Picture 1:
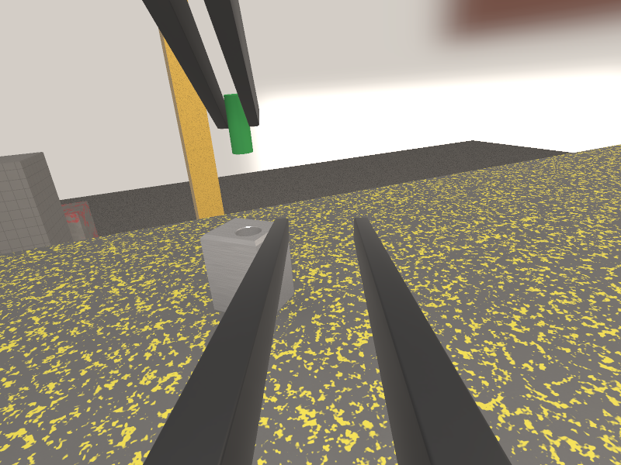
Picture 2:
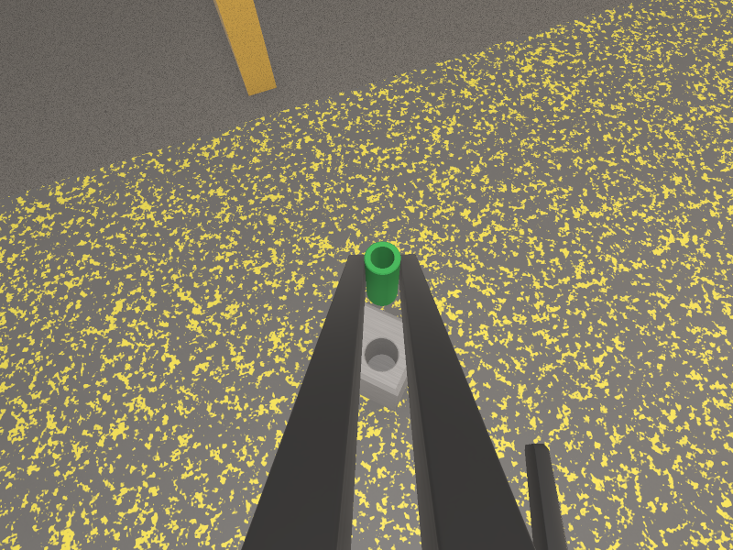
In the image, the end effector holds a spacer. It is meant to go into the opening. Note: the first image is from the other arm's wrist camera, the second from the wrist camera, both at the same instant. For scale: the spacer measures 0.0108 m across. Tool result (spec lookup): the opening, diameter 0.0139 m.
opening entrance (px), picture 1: (248, 231)
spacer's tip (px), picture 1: (242, 152)
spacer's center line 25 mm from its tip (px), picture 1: (235, 101)
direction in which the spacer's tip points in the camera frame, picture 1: [0.07, 0.92, 0.39]
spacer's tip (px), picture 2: (382, 291)
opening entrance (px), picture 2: (381, 354)
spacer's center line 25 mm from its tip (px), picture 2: (382, 262)
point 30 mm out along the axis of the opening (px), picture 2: (381, 333)
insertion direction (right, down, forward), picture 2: [0.03, 0.41, 0.91]
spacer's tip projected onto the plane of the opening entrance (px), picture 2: (382, 325)
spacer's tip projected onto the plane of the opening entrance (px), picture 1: (252, 223)
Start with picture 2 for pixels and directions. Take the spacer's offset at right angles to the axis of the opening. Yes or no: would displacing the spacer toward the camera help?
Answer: Yes
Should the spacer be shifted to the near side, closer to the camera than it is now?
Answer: Yes
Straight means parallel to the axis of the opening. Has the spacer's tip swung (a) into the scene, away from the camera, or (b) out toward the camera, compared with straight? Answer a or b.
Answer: a
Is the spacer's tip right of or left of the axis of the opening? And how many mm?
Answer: right, 0.3 mm
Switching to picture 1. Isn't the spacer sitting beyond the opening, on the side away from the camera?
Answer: Yes
